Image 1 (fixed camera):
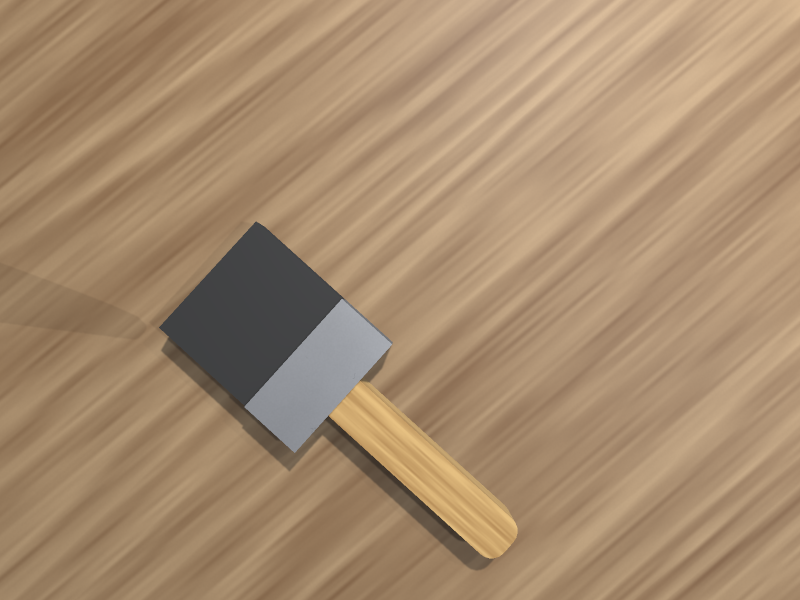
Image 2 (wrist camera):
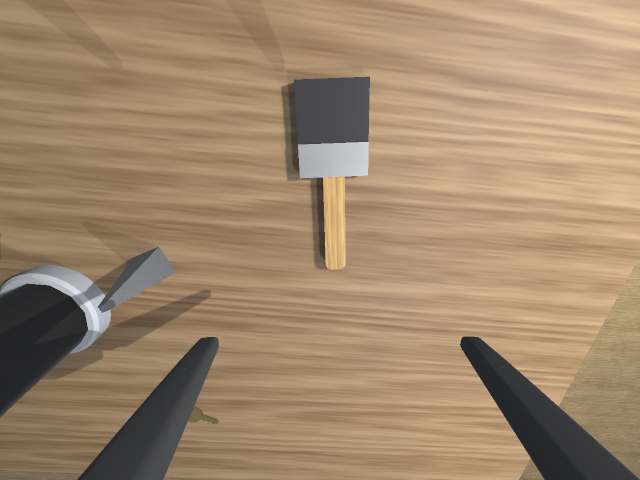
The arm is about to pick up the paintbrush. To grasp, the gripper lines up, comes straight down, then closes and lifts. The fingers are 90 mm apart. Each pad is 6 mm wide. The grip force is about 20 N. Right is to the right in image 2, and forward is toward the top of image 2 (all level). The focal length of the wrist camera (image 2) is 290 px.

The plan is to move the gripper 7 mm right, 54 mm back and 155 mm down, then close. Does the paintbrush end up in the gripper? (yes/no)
no

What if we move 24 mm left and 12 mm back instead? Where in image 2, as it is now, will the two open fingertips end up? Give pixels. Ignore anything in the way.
[159, 367] and [394, 366]

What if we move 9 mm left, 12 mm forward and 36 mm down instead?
[220, 269] and [410, 270]

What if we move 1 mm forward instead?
[218, 339] and [461, 339]

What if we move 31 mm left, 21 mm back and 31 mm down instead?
[179, 335] and [361, 335]

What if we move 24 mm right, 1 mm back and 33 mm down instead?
[291, 297] and [478, 297]

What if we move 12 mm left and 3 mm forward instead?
[184, 336] and [429, 335]

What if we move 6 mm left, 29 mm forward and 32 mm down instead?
[218, 239] and [423, 240]
